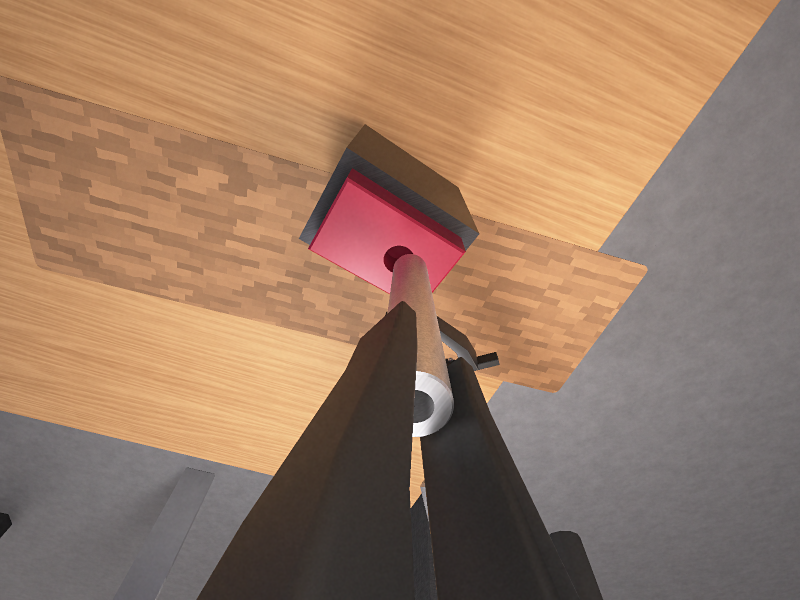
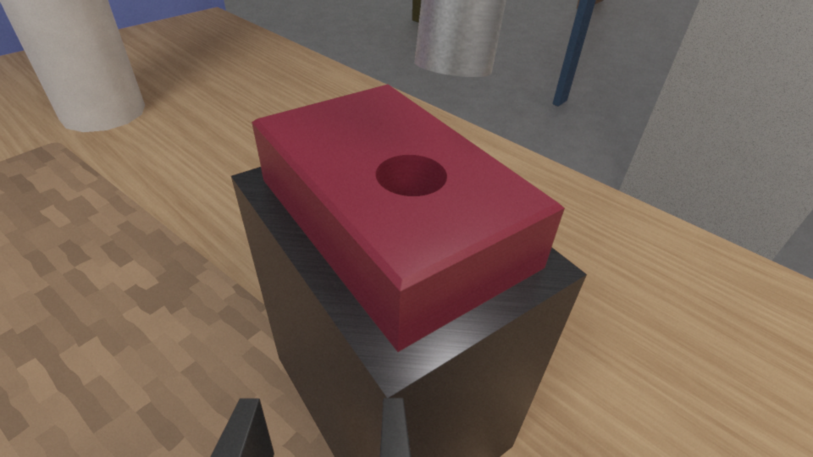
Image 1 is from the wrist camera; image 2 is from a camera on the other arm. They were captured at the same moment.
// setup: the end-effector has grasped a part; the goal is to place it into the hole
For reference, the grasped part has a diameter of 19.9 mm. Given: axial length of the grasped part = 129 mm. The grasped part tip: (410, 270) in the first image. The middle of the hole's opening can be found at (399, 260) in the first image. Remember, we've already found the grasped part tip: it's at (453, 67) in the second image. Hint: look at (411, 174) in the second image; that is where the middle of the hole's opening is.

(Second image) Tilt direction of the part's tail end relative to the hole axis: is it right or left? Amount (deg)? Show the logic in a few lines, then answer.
Tip at (453, 67)
10 mm back along its center line: (459, 24)
If it were straight, that would be at (457, 26)
The difference has a component of 2.5 px right
At about 4.13 px/mm, that's 2.5 / 4.13 = 0.6 mm
Its tail end leans asin(0.6 / 10) = 3° that way, so its tip points left
Final answer: 3° right

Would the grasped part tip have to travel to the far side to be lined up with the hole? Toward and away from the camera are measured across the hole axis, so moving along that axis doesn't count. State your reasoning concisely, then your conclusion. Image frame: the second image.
The second image: tip at (453, 67), hole at (411, 174)
The first image: tip at (410, 270), hole at (399, 260)
Let g be the gap along the axis, d the offset away from the second image's camera, and s the offset to the right in the second image
s ≈ 9.0 mm
In the second image it looks 27.7 mm out along the axis: 0.82 g + 0.58 d - 0.02 s = 27.7
In the first image it looks 5.9 mm out along the axis: 0.43 g - 0.85 d - 0.31 s = 5.9
Solving: g = 30.4 mm, d = 5.1 mm
Final answer: no

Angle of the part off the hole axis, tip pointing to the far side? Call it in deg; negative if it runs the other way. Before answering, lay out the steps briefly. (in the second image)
Tip at (453, 67)
10 mm back along its center line: (459, 24)
If it were straight, that would be at (457, 26)
The difference has a component of 2.8 px to the far side
At about 1.41 px/mm, that's 2.8 / 1.41 = 2.0 mm
Its tail end leans asin(2.0 / 10) = 12° that way, so its tip points to the near side
Final answer: -12

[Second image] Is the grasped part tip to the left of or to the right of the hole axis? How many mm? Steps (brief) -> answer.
Tip at (453, 67), hole at (411, 174)
Gap along the axis ≈ 30.4 mm
Pushed straight in, it lands at (442, 166)
Its miss has a component of 30.6 px right
Scale that way ≈ 3.4 px/mm
Offset = 30.6 / 3.4 = 9.0 mm
Final answer: 9.0 mm right
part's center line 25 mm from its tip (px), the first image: (410, 283)
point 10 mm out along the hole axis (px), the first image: (398, 266)
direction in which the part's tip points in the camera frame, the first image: [0.04, -0.34, 0.94]
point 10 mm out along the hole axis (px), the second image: (412, 144)
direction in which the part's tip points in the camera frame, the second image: [-0.11, 0.85, 0.51]
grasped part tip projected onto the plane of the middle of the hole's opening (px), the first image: (409, 249)
